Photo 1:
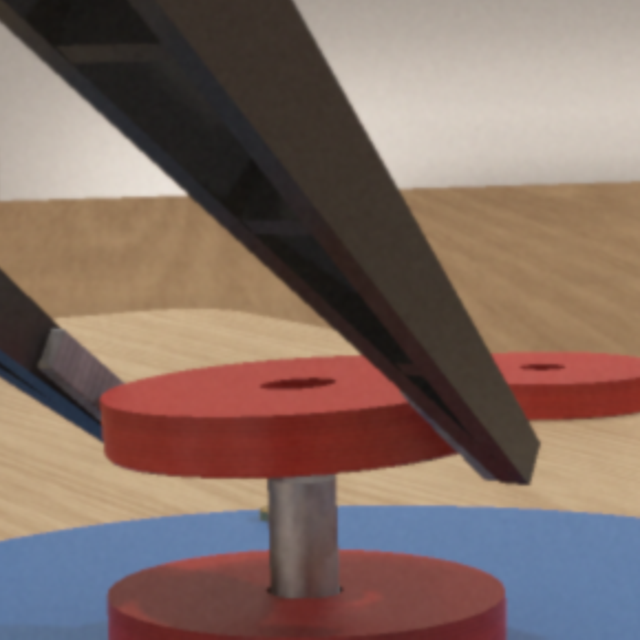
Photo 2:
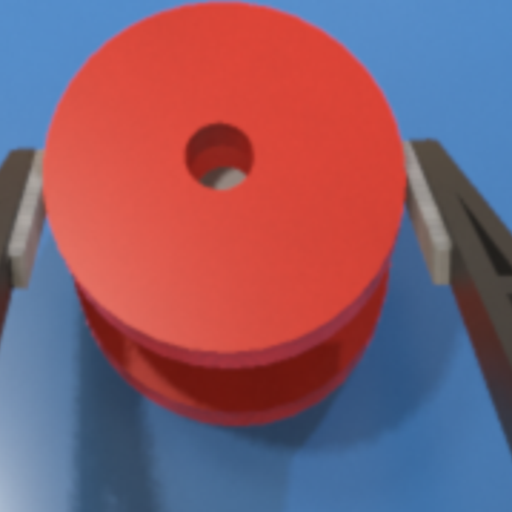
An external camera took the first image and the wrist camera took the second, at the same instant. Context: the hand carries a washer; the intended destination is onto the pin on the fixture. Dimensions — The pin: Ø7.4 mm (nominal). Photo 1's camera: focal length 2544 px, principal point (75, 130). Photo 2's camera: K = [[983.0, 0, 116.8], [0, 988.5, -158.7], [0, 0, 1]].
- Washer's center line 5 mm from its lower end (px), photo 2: (219, 160)

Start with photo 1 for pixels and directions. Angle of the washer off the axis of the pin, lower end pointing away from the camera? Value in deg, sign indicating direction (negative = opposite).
0

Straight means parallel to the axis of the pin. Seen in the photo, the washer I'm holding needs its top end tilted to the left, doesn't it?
No

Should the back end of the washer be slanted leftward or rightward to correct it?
It should be slanted rightward.
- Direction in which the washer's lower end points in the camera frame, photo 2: [0.14, 0.66, 0.73]
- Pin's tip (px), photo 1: (301, 477)
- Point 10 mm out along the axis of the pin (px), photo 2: (223, 158)
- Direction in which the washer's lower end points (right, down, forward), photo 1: [0.08, 1.00, 0.04]
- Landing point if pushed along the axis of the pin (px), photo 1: (303, 476)

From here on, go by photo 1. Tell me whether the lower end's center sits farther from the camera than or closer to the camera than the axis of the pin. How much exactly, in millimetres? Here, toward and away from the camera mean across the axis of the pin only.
0.6 mm farther
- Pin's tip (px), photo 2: (224, 195)
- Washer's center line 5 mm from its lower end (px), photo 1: (298, 396)
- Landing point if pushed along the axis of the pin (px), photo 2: (223, 190)
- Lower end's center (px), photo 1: (302, 442)
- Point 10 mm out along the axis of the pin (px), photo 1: (299, 384)
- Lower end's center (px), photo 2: (222, 177)
